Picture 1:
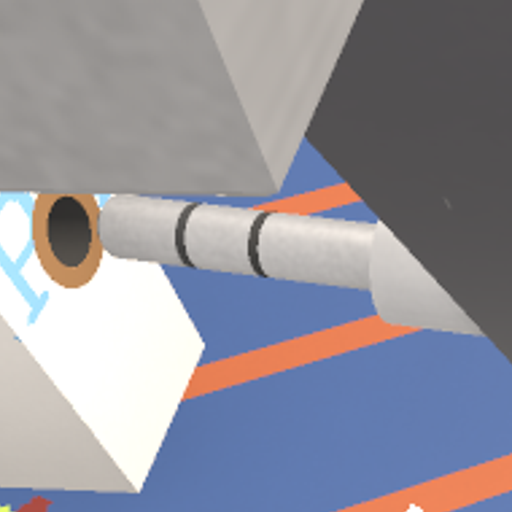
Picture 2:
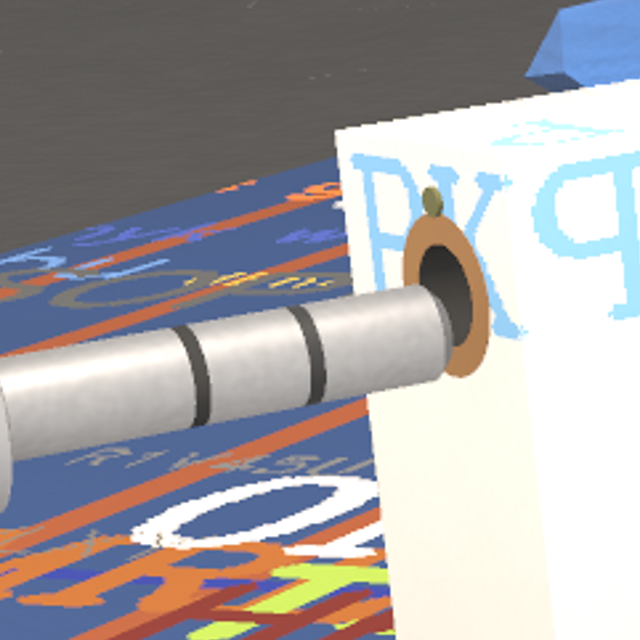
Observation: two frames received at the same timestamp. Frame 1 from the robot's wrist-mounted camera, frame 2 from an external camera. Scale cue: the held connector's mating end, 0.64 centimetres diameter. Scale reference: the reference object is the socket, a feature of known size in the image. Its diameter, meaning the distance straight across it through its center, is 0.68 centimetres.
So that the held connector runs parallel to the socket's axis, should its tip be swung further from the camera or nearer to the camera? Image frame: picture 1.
Nearer

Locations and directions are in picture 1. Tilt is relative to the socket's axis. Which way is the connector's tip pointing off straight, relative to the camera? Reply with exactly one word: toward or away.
away

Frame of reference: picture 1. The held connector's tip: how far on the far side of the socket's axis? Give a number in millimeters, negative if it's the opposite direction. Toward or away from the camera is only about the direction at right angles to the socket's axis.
3.1

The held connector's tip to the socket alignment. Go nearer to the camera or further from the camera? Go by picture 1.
Nearer

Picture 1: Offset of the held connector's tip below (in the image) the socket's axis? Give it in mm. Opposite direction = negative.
-0.7

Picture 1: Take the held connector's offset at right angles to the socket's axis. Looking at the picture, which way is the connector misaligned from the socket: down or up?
Up

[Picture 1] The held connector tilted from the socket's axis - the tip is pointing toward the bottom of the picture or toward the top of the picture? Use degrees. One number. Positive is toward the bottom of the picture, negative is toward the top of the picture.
-5

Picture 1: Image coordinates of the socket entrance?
(69, 231)

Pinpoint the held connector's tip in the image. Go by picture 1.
(111, 225)

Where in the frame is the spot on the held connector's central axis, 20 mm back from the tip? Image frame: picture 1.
(299, 248)

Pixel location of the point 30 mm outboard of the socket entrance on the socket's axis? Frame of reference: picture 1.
(373, 239)

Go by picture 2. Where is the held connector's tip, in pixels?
(438, 330)

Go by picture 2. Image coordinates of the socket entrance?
(446, 295)

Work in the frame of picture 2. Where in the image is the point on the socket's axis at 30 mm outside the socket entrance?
(14, 382)

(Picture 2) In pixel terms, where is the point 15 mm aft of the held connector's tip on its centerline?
(215, 371)

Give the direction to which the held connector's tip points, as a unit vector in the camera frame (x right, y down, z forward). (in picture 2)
[0.85, -0.19, 0.50]

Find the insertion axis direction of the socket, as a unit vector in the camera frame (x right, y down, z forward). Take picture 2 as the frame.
[0.77, -0.21, 0.60]

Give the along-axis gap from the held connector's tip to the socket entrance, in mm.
2.4

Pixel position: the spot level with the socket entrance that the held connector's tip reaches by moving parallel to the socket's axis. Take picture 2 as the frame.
(470, 323)

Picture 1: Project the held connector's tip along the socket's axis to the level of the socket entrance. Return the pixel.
(89, 224)
